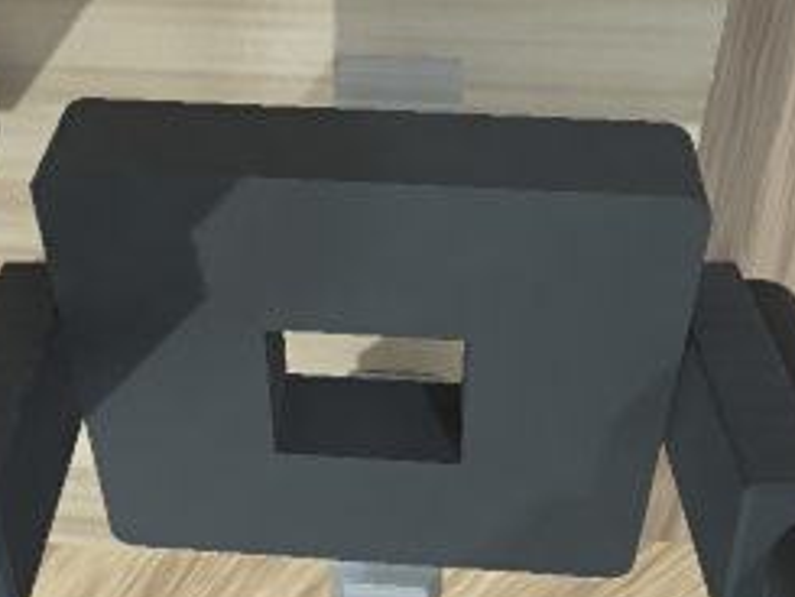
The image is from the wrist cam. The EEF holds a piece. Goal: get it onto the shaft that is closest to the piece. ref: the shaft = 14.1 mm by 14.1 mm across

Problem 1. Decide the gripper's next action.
It's lined up and straight, so push it straight on.
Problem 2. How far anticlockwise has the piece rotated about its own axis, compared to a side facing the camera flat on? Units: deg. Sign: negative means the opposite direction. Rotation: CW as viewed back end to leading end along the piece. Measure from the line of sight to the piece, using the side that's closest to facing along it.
3.4
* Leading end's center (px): (373, 319)
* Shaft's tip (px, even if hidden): (386, 297)
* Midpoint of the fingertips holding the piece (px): (369, 325)
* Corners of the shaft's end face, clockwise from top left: (332, 257), (440, 263), (437, 334), (334, 329)
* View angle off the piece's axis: 50.7°
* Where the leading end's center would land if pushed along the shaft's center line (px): (375, 297)
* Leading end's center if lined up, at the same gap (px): (384, 319)
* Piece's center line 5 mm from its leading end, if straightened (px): (369, 364)
